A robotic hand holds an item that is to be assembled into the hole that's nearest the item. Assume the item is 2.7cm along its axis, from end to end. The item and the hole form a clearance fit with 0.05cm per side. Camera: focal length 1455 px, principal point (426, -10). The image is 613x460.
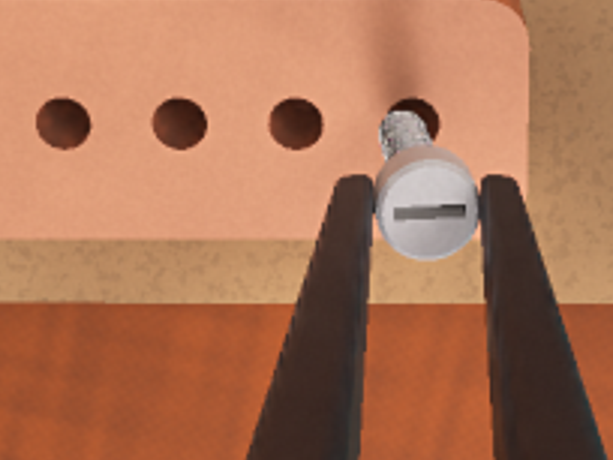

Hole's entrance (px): (412, 124)
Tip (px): (401, 132)
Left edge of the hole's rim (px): (384, 123)
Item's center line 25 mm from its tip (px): (427, 205)
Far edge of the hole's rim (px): (411, 150)
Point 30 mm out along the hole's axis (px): (409, 223)
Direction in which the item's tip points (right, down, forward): [-0.13, -0.22, 0.97]
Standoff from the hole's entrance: 0.003 m
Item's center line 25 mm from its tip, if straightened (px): (397, 215)

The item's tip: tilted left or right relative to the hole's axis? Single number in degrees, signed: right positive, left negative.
-7.3

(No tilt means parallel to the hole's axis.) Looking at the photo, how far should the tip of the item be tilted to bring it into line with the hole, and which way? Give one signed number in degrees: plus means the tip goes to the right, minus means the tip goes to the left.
7.3°

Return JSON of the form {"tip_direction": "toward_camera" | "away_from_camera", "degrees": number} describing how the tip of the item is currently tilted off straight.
{"tip_direction": "away_from_camera", "degrees": 2.6}

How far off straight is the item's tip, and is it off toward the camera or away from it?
2.6°, away from the camera
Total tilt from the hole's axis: 7.8°
